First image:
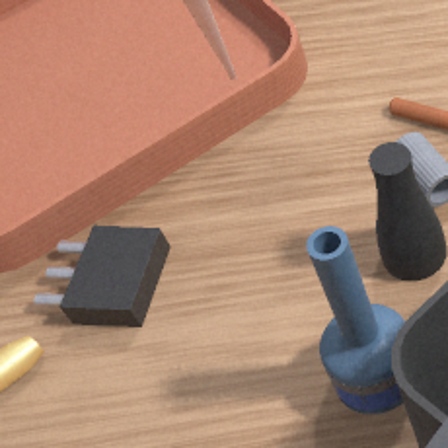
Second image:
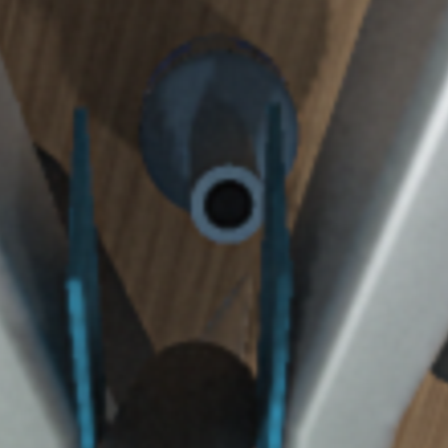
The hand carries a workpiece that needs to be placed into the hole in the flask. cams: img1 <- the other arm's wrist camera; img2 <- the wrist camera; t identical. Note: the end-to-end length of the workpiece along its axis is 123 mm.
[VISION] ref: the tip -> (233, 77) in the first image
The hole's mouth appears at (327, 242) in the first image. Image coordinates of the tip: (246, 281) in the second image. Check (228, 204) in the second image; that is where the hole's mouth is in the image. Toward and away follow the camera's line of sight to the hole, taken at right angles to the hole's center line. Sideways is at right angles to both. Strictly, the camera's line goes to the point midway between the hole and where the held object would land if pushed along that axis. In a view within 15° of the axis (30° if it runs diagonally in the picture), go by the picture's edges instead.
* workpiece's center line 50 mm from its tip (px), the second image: (202, 393)
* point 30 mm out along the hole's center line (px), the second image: (234, 248)
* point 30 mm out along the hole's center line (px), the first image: (304, 182)
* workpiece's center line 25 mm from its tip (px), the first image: (200, 10)
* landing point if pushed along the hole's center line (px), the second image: (228, 161)
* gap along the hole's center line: 76.2 mm

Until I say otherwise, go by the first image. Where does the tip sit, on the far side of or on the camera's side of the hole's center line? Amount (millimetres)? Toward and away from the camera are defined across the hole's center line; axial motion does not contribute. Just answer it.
camera's side, 0.2 mm

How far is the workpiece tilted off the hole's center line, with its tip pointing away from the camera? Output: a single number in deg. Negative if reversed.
7.0

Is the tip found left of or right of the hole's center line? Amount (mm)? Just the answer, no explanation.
left, 6.8 mm
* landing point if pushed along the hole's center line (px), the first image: (305, 251)

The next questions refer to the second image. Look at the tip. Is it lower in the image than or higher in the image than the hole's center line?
higher

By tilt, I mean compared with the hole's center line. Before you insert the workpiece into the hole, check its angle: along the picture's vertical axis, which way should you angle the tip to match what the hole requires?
Up

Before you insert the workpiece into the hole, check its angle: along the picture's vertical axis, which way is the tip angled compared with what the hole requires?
Down
